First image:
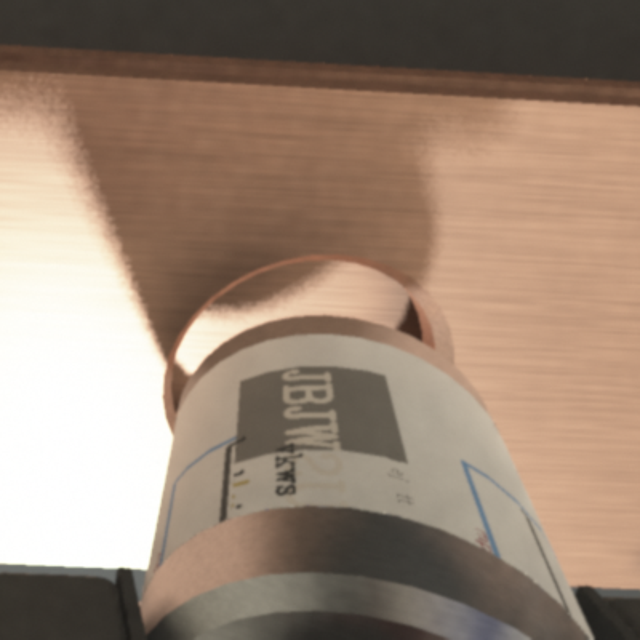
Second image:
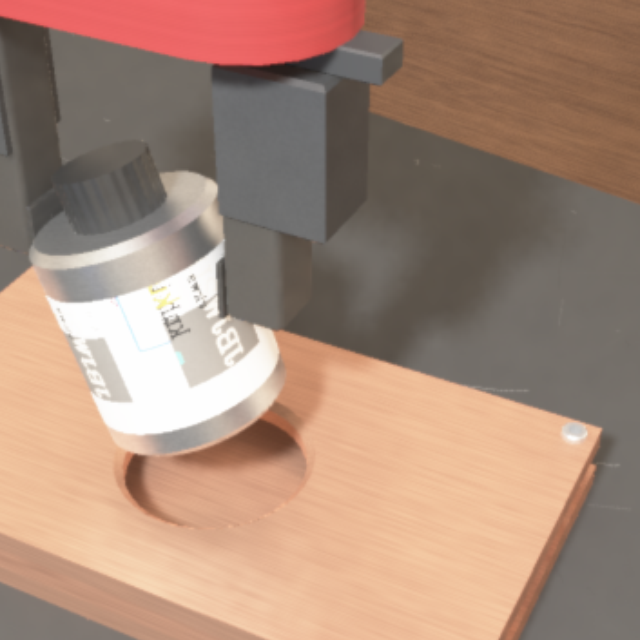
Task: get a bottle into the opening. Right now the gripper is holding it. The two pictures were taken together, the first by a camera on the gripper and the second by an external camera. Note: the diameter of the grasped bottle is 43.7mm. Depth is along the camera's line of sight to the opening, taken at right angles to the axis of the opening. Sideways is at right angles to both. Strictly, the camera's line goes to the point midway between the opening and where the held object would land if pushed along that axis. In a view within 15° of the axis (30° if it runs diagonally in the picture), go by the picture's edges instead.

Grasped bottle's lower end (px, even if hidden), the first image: [326, 439]
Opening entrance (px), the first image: [306, 383]
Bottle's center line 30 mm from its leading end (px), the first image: [343, 599]
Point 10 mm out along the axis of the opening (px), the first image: [331, 423]
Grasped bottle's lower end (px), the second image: [201, 406]
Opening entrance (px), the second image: [215, 455]
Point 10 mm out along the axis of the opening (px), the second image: [212, 424]
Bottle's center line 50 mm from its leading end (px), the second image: [122, 218]
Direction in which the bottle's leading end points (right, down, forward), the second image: [0.29, 0.84, 0.45]
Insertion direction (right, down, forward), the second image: [-0.01, 0.78, 0.62]
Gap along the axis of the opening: 14.4 mm
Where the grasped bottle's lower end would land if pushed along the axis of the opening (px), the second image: [205, 450]
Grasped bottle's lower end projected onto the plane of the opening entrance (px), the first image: [290, 381]
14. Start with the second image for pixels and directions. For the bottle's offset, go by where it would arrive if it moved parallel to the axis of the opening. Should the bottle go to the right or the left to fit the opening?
It should go to the right.
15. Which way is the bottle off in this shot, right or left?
It's off to the left.
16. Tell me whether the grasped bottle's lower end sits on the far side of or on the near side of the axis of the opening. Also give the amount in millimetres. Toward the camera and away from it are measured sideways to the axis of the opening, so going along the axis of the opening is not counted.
Far side, 2.0 mm
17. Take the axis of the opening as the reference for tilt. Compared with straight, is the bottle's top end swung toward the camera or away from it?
The top end is swung away from the camera.
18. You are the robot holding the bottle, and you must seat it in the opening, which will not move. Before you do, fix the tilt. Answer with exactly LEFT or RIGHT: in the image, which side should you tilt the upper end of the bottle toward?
RIGHT
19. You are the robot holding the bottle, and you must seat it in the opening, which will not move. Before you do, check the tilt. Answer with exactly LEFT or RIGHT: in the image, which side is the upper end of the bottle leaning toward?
LEFT
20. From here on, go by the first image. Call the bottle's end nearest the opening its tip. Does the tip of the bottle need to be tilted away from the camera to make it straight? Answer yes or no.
no
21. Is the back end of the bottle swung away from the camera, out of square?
No
